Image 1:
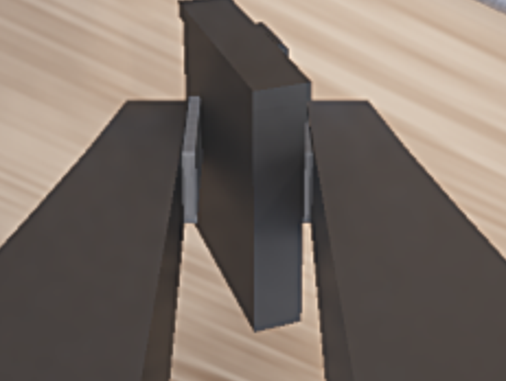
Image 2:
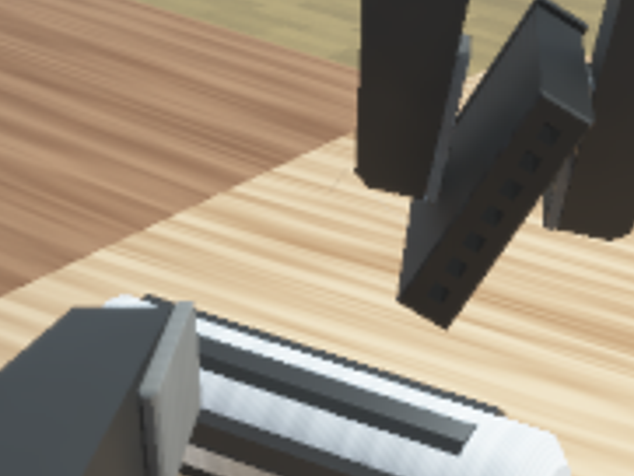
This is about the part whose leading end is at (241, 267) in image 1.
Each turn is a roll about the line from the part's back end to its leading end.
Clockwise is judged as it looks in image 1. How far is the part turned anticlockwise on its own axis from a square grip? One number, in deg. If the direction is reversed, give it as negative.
20
